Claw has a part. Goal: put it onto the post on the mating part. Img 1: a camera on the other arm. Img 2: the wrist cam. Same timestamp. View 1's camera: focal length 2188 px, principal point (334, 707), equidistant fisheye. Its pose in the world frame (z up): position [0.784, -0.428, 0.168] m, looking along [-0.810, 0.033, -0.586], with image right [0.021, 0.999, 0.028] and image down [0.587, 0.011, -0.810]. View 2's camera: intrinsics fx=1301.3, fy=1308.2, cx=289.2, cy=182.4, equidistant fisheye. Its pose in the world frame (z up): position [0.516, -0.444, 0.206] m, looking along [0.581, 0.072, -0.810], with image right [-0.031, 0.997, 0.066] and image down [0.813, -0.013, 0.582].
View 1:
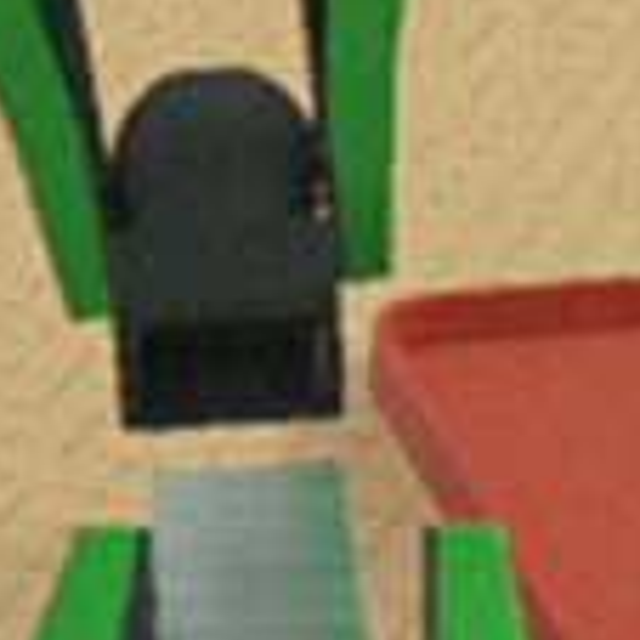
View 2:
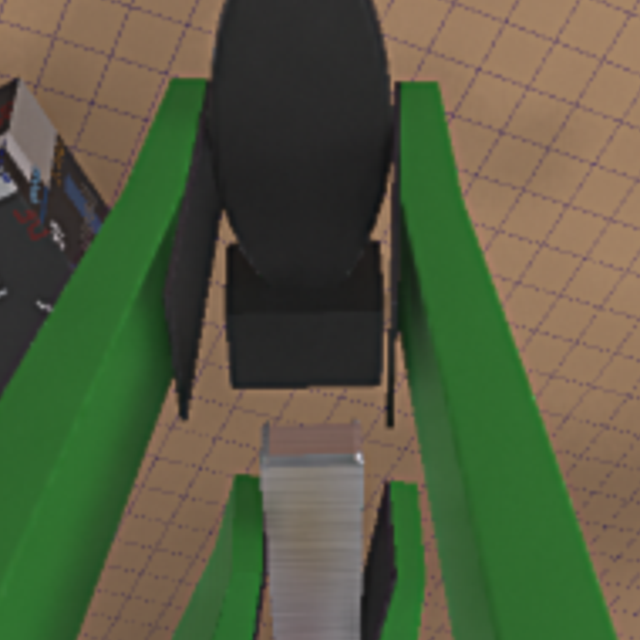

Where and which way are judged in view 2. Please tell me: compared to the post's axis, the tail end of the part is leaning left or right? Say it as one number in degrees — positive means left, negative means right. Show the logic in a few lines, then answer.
Leading end at (305, 353)
50 mm back along its center line: (298, 6)
If it were straight, that would be at (293, 6)
The difference has a component of 4.5 px right
At about 10.0 px/mm, that's 4.5 / 10.0 = 0.4 mm
Its tail end leans asin(0.4 / 50) = 0° that way
Answer: 0
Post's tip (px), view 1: (246, 499)
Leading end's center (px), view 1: (229, 365)
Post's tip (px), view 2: (311, 439)
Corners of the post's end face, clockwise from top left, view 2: (260, 420), (360, 417), (362, 459), (260, 462)
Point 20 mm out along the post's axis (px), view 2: (307, 337)
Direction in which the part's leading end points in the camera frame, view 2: [0.02, 0.77, 0.63]
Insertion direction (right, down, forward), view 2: [0.03, 0.77, 0.63]
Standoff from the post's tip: 18.0 mm
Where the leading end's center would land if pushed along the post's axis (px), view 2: (308, 445)
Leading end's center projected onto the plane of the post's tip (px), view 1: (241, 489)
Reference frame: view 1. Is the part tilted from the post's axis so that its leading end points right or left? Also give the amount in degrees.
Left, 1°
